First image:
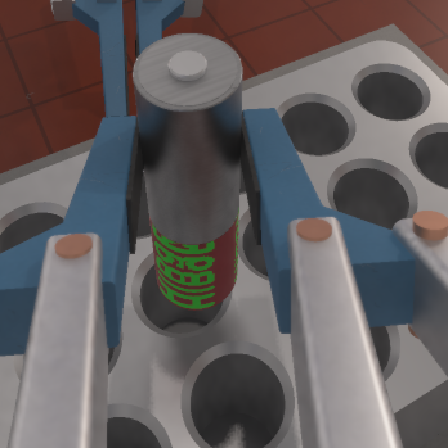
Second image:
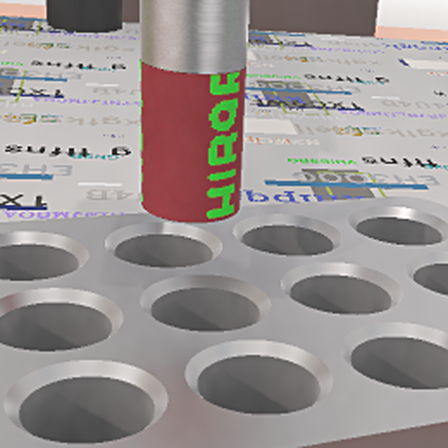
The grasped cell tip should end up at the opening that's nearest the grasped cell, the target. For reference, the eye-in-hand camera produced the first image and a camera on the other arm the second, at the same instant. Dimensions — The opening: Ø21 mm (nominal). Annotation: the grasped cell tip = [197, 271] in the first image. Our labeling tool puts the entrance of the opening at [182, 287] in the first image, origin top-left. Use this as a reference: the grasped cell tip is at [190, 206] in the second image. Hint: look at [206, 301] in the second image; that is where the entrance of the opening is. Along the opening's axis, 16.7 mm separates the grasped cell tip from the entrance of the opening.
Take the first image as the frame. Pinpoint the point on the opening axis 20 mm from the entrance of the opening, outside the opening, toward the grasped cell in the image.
[178, 242]
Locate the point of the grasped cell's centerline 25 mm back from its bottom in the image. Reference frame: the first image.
[194, 207]
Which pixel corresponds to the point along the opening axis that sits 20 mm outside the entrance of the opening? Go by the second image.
[209, 201]
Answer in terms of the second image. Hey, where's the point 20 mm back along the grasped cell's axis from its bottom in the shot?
[192, 97]
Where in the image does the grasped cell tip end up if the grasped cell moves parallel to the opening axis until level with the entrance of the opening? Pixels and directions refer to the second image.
[189, 287]
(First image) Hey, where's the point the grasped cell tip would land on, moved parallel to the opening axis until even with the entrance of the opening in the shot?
[198, 307]
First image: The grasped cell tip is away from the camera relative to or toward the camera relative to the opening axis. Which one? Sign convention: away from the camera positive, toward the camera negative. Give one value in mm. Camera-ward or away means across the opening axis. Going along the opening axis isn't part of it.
-5.6
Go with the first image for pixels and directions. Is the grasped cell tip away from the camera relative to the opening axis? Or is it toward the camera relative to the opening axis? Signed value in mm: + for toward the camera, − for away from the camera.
5.6
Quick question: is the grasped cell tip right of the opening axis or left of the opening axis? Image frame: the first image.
right
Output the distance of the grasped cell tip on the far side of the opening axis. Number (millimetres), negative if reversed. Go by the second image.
5.9
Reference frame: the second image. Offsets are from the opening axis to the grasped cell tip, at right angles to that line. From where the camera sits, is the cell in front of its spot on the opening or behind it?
behind
